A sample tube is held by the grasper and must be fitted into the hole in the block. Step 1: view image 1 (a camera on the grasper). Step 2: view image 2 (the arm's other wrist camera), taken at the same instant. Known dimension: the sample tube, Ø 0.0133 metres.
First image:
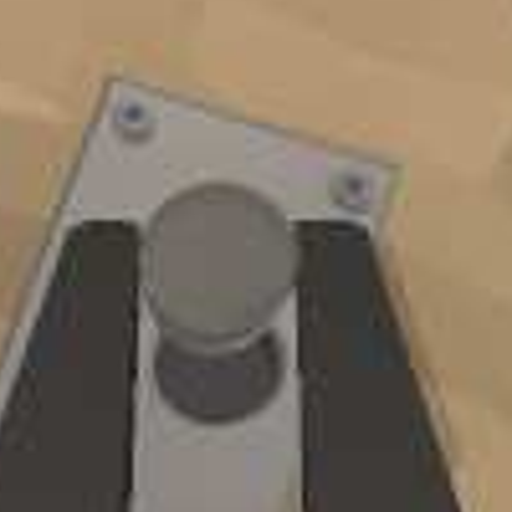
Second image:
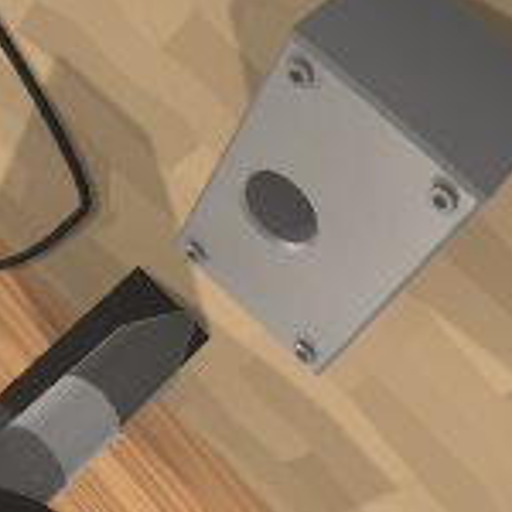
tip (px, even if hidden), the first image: [209, 306]
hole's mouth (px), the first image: [216, 364]
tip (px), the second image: [187, 318]
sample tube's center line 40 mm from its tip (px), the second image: [34, 458]
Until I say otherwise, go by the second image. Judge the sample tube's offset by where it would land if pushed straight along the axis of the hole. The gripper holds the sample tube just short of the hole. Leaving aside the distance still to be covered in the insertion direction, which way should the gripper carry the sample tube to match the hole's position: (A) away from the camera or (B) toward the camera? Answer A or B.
B
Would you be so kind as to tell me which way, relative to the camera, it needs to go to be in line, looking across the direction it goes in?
Toward the camera
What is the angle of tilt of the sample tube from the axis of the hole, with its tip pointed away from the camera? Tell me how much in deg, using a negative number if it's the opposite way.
3
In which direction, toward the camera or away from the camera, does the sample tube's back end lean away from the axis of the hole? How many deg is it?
toward, 3°
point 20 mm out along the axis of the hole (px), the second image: [214, 270]
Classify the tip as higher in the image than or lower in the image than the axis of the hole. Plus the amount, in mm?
lower, 3 mm
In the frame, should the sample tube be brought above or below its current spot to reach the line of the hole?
Above
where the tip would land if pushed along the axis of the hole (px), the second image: [280, 227]
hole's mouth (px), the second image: [277, 210]
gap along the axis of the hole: 29 mm
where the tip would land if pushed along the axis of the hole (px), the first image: [207, 335]
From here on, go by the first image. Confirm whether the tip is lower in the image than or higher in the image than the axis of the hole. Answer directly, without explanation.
higher
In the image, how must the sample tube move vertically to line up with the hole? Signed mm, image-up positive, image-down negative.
-4 mm
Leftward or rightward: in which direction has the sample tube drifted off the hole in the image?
Leftward
